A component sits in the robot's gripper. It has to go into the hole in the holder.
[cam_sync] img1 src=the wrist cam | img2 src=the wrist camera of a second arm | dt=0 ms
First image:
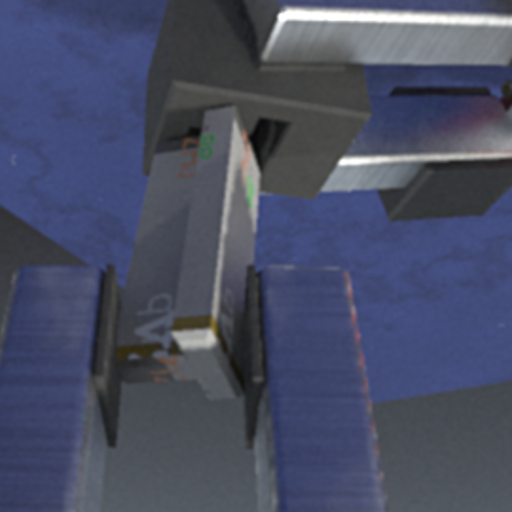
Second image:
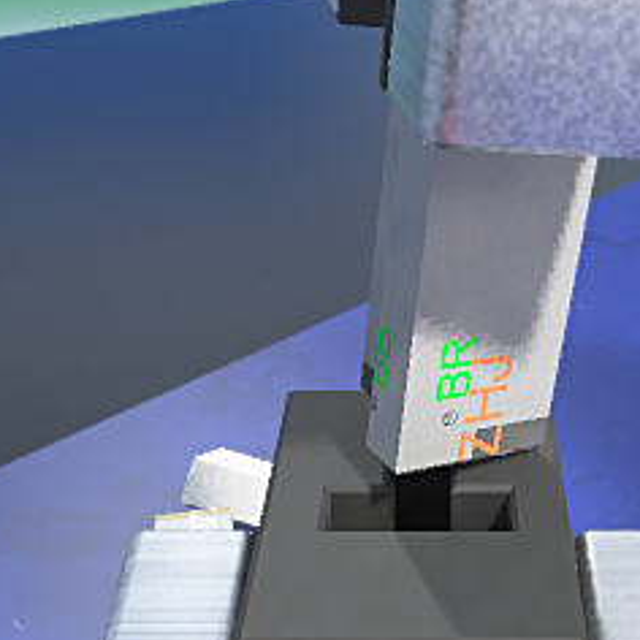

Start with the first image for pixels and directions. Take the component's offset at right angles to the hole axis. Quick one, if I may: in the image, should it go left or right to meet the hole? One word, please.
right
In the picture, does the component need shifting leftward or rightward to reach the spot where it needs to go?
It needs shifting rightward.
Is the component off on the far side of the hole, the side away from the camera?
No
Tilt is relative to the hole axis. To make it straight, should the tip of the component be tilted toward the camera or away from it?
The tip should be tilted 9° toward the camera.
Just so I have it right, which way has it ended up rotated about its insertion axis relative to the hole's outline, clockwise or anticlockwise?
Anticlockwise
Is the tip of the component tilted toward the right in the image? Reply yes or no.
yes
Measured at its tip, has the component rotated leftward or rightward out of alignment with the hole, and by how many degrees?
Rightward, 6°
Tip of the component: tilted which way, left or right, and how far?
6° to the right
